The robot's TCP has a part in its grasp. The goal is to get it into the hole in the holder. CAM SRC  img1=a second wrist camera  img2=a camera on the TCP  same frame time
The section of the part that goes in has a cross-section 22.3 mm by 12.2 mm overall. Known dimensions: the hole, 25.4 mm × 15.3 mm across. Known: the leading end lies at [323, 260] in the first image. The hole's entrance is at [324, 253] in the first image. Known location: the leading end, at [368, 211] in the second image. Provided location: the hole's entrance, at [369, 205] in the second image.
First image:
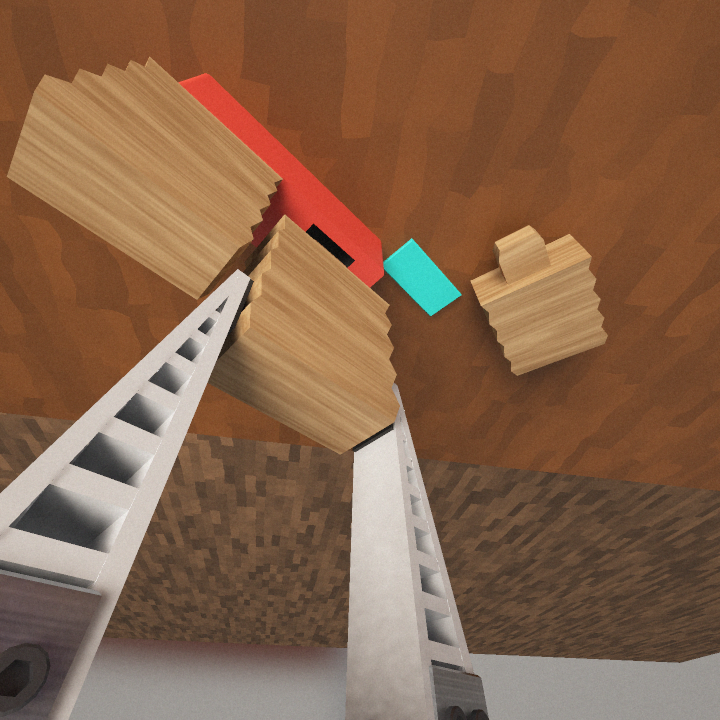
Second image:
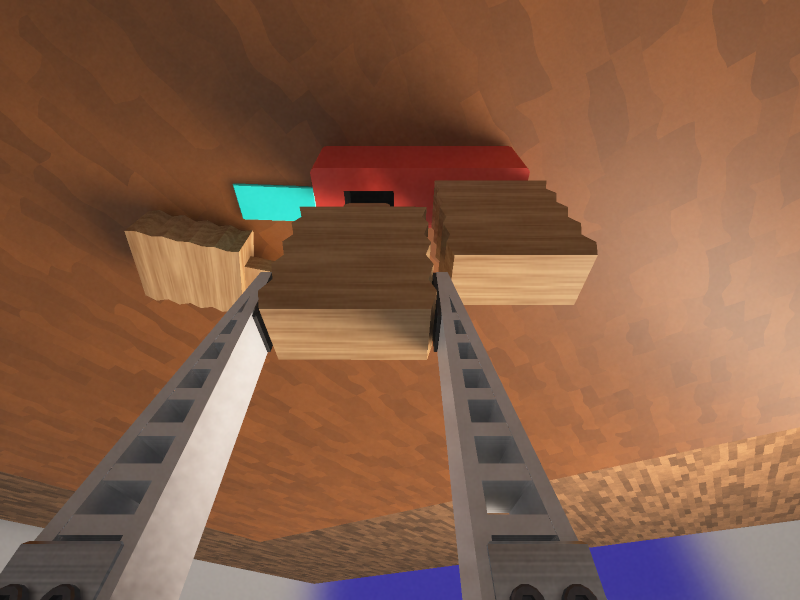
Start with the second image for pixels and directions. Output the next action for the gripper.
It's lined up and straight, so push it straight in.
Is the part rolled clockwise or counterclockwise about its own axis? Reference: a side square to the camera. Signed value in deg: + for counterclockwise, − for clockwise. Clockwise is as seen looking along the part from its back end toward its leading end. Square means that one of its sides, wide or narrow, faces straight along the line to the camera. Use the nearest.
12
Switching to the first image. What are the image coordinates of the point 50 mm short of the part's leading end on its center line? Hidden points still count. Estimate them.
[313, 327]
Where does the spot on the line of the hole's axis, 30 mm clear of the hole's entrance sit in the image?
[318, 287]
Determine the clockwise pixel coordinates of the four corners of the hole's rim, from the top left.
[313, 223], [355, 260], [333, 281], [292, 246]
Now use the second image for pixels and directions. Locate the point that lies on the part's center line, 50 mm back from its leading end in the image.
[359, 271]
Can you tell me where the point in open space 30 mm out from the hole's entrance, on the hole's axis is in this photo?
[365, 235]
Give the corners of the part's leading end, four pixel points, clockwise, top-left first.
[350, 202], [385, 202], [385, 220], [352, 220]
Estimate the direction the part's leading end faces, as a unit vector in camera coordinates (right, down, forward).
[0.00, -0.67, 0.74]
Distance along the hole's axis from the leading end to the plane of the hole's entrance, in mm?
6.6 mm
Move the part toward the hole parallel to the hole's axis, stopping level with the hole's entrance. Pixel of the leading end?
[369, 205]
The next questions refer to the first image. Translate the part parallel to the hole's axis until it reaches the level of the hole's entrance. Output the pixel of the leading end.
[324, 253]
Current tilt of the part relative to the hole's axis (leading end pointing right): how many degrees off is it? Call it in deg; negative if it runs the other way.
0
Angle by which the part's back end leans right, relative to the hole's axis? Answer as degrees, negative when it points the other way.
0
